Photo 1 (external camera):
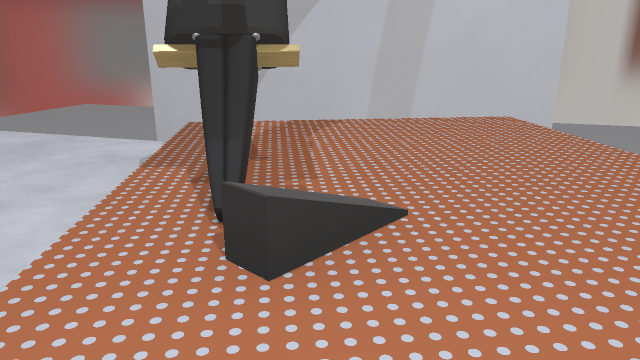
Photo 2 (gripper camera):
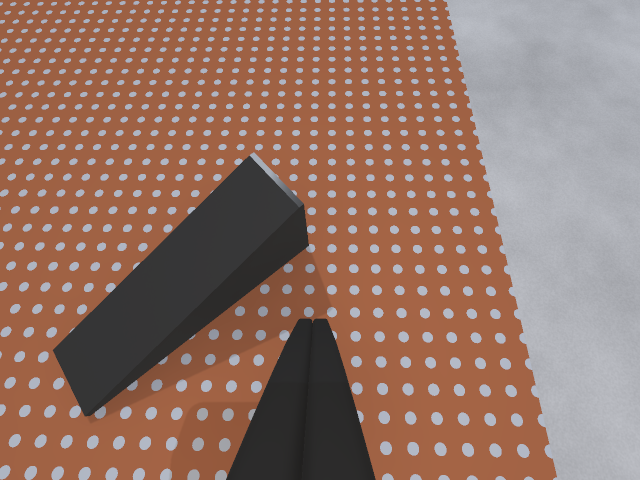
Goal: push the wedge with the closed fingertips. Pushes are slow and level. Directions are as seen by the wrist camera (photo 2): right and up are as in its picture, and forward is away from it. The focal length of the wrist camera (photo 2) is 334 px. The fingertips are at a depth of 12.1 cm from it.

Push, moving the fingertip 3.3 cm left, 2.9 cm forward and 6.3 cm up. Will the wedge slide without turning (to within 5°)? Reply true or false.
false

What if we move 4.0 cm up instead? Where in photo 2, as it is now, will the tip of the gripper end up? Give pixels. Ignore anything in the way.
[313, 224]
